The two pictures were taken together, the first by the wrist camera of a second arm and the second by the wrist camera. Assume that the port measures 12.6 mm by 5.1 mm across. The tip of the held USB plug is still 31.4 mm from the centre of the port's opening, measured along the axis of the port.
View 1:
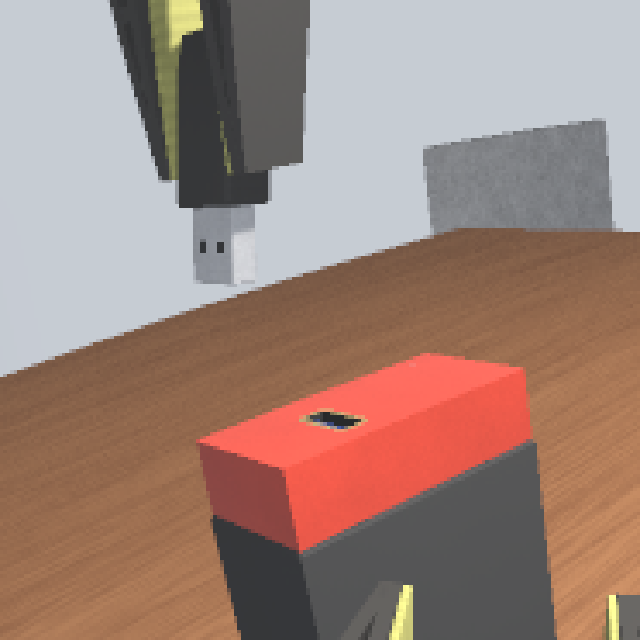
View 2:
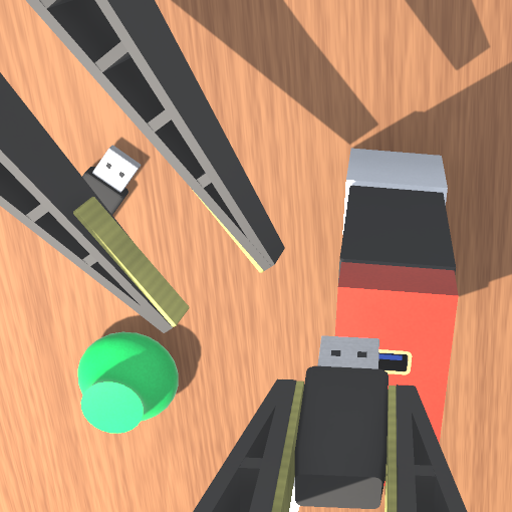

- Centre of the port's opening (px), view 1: (332, 419)
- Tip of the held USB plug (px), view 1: (224, 282)
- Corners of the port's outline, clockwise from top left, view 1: (302, 419), (323, 410), (364, 420), (342, 429)
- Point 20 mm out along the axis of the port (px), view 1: (315, 313)
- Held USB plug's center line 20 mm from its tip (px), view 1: (222, 154)
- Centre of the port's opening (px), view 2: (382, 361)
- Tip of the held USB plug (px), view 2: (350, 344)
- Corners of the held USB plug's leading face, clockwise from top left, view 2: (321, 334), (379, 337), (378, 354), (321, 351)
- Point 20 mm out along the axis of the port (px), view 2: (382, 405)
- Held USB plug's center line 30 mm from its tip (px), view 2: (341, 450)
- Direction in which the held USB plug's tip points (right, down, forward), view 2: [0.00, -0.56, 0.83]
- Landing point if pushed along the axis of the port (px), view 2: (355, 280)
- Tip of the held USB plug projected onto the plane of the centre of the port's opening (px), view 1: (259, 469)
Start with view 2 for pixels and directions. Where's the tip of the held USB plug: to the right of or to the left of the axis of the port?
Left
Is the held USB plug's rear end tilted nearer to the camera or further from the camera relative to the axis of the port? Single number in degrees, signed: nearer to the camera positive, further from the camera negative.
-9
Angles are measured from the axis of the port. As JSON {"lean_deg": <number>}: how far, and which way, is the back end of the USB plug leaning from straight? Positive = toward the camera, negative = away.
{"lean_deg": -9}
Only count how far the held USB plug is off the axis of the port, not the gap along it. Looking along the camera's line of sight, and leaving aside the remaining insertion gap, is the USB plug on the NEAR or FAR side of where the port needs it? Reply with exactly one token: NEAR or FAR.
NEAR
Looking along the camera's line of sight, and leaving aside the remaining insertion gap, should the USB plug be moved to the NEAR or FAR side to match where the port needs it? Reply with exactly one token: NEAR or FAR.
FAR
